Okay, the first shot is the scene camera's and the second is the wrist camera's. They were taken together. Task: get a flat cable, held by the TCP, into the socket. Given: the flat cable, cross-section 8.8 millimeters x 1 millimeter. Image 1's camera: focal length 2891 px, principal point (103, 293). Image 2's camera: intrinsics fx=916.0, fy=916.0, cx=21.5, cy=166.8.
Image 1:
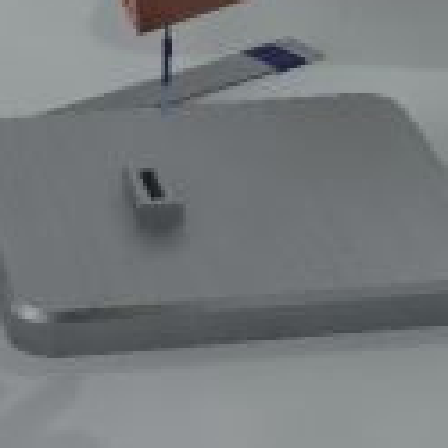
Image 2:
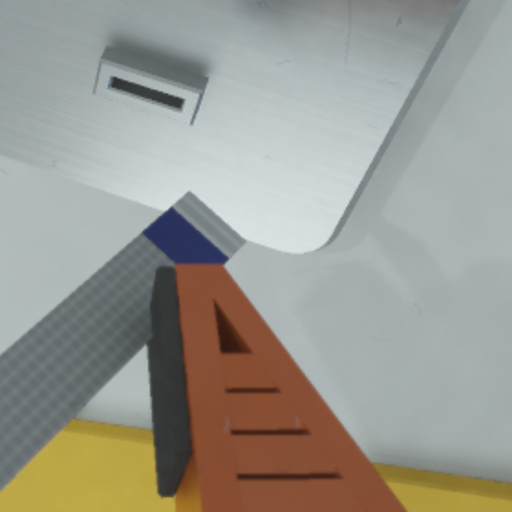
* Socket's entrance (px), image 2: (146, 94)
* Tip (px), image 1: (165, 114)
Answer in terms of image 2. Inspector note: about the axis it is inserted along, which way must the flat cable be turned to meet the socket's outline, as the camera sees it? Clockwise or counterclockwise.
counterclockwise
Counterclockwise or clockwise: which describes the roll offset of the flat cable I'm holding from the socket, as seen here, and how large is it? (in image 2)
Clockwise, 12°.
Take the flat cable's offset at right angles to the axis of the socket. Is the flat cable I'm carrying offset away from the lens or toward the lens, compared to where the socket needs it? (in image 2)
It's offset away from the lens.
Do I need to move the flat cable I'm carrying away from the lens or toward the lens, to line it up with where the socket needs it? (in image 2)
I need to move it toward the lens.
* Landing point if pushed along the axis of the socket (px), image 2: (241, 130)
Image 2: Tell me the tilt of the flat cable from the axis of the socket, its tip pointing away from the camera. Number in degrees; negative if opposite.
5
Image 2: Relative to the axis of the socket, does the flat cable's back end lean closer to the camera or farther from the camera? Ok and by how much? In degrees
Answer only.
Closer, 5°
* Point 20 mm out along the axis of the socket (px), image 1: (153, 50)
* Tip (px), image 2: (216, 217)
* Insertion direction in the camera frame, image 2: [0.35, -0.65, 0.68]
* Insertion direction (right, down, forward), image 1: [0.00, 0.89, 0.45]
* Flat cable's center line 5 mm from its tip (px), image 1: (166, 76)
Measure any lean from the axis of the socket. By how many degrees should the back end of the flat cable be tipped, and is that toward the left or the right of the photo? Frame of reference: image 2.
21°, toward the right.
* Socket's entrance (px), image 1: (152, 184)
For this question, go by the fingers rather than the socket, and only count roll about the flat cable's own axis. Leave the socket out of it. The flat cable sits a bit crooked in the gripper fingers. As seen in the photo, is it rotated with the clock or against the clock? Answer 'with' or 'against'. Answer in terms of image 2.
with
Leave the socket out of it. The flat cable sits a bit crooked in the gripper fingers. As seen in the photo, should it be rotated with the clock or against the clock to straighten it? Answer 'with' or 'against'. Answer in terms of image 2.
against
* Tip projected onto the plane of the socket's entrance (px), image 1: (164, 224)
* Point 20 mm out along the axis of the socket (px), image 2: (101, 198)
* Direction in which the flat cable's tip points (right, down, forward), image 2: [0.64, -0.44, 0.63]
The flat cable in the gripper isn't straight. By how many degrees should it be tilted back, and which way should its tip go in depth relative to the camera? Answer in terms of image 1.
21°, tip away from the camera
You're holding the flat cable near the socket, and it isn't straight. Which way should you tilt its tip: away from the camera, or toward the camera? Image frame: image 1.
away
